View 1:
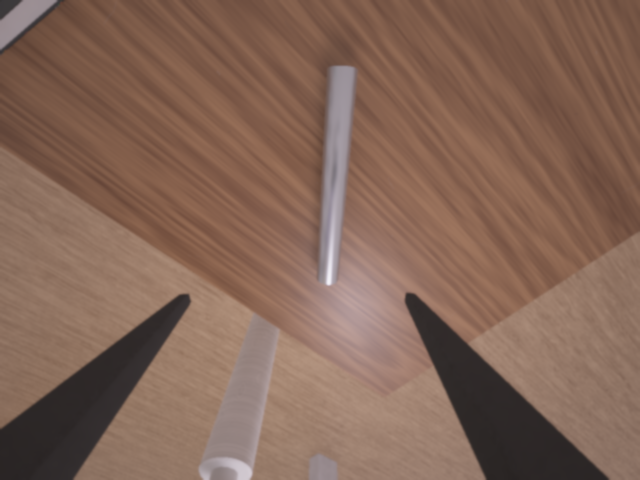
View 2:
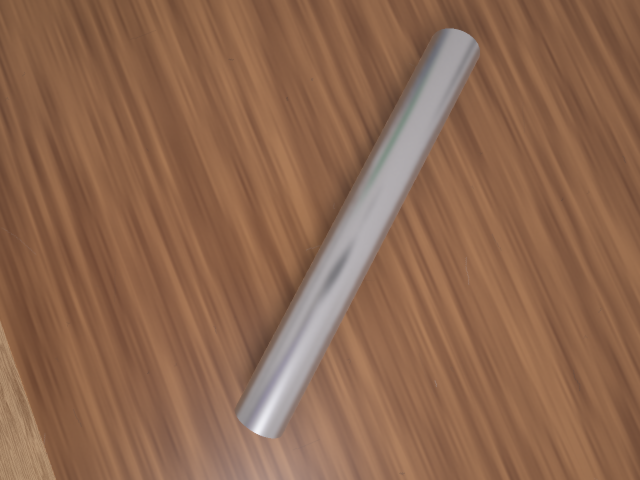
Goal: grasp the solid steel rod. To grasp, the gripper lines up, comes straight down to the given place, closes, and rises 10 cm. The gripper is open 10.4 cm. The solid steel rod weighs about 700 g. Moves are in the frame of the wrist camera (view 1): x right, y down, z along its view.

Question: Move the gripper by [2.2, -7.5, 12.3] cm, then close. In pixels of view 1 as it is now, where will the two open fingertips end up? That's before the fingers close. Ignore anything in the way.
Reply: [278, 191] and [384, 191]

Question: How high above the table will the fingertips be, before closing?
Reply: 0.5 cm

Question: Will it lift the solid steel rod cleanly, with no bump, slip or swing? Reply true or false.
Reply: true
